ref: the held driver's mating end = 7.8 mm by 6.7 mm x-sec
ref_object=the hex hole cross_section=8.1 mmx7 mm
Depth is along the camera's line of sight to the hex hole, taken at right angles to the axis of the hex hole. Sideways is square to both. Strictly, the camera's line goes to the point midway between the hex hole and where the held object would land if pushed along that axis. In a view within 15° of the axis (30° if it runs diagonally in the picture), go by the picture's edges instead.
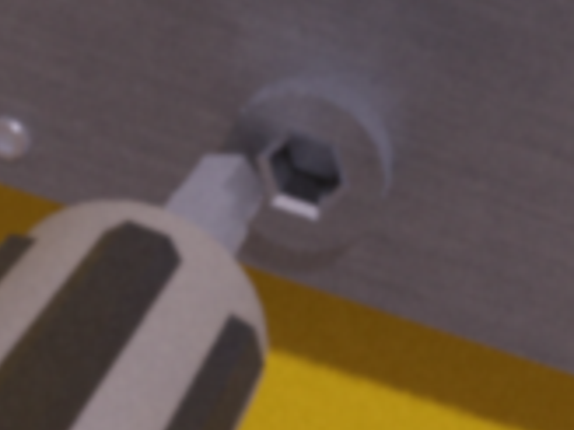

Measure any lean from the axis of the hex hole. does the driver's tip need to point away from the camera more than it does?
no
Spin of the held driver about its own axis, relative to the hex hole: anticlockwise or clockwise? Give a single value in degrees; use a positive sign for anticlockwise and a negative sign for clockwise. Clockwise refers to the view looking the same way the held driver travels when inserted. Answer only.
19
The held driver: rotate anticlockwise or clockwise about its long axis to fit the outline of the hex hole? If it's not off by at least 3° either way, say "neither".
clockwise
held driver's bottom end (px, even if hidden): (229, 187)
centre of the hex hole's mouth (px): (303, 174)
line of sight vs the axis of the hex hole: 23°
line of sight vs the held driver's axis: 23°
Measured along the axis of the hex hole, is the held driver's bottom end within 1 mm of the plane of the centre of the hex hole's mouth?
no
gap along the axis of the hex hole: 5.9 mm
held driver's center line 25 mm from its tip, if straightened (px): (168, 283)
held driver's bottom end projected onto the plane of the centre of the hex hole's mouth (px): (241, 167)
